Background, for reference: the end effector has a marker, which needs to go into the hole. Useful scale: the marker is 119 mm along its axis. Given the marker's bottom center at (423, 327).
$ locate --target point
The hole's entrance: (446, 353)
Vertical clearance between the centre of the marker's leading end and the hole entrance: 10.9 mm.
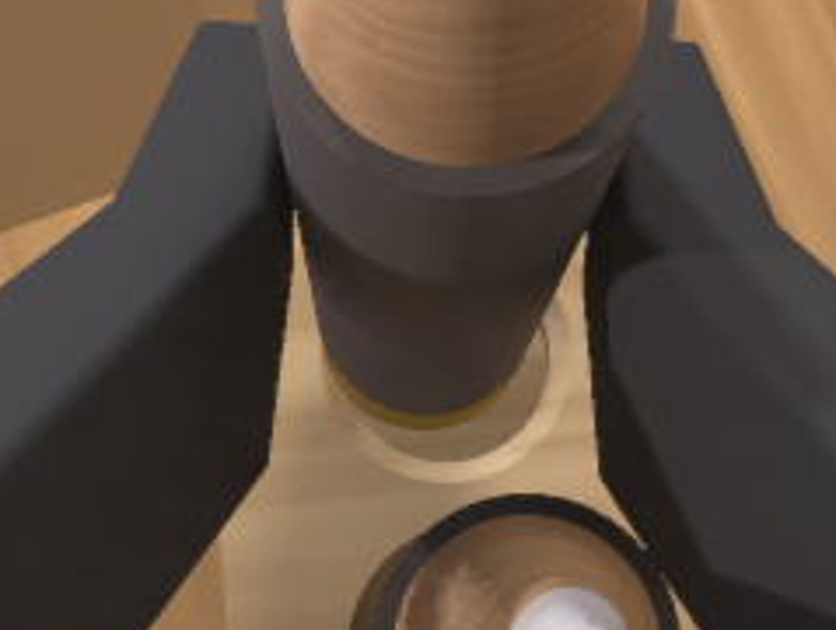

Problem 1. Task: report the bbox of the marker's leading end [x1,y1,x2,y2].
[333, 239, 513, 418]
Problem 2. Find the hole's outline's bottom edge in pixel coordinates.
(446, 460)
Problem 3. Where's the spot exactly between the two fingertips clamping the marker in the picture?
(443, 163)
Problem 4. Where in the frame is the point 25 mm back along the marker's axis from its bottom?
(431, 271)
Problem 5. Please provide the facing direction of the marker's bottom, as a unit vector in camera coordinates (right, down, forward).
[-0.05, 0.28, 0.96]
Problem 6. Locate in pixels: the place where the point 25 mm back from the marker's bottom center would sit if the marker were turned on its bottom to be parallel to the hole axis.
(429, 269)
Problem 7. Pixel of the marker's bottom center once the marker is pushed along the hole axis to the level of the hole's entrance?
(421, 348)
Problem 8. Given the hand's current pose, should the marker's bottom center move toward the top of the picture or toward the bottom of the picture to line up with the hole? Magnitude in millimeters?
0.5 mm down
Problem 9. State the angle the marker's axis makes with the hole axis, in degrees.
0
